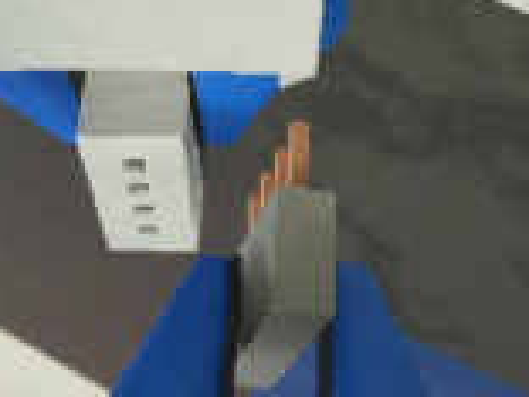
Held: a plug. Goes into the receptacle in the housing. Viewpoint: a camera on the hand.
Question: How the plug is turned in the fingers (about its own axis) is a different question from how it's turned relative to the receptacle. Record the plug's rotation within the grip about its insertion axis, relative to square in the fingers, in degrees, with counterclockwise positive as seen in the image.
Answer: -15°
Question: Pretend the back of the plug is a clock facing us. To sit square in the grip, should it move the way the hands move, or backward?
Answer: It should move backward, 15°.
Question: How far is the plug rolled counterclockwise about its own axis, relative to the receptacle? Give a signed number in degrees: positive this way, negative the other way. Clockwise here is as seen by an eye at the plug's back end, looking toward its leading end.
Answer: -15
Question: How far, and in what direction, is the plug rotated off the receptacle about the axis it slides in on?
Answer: 15 degrees clockwise
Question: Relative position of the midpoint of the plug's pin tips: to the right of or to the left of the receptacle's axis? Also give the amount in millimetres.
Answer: Right, 22.8 mm
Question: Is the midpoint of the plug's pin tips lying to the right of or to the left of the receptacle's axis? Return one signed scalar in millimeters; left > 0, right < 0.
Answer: -22.8
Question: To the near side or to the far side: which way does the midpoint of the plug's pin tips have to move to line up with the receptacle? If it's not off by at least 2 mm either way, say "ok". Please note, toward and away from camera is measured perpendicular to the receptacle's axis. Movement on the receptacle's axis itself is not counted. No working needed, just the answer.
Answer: Far side
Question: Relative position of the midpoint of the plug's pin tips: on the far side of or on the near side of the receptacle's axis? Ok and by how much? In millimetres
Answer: Near side, 18.1 mm
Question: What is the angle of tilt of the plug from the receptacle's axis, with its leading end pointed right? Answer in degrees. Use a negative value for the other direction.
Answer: -1
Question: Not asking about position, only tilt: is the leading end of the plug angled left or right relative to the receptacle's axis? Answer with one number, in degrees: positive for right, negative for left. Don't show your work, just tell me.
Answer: -1
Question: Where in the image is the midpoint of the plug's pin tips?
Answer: (277, 164)
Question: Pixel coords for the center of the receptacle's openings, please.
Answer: (142, 200)
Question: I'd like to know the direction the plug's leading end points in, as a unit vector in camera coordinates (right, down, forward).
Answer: [0.03, -0.95, 0.31]
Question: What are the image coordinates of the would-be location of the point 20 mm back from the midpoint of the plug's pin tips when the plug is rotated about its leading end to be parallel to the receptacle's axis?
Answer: (272, 272)
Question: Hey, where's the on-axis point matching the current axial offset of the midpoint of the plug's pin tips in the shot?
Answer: (142, 206)
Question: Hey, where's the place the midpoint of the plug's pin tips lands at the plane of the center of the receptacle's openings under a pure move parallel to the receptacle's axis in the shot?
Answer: (277, 158)
